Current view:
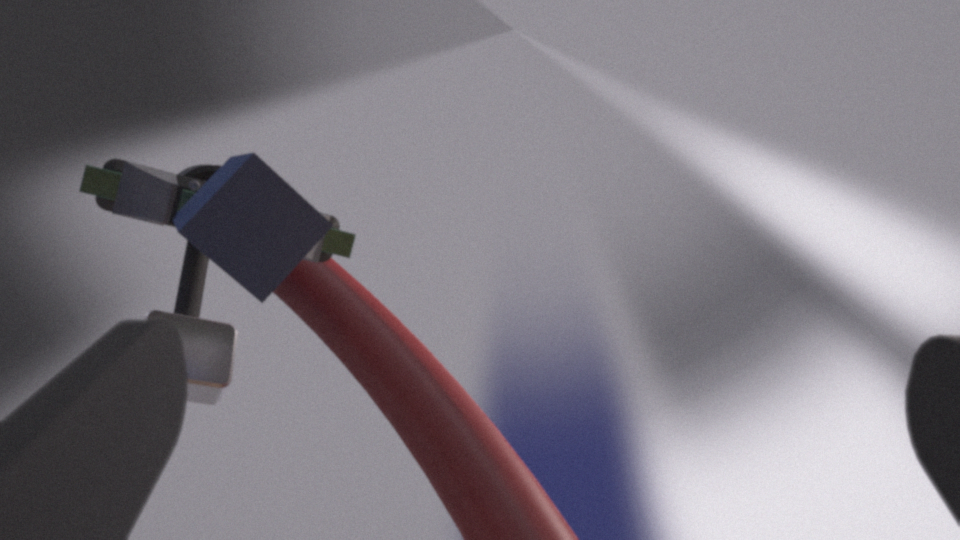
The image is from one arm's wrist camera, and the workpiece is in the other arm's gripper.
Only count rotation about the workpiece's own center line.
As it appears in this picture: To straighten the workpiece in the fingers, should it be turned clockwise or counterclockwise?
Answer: Counterclockwise
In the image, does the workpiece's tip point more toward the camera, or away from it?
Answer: Toward
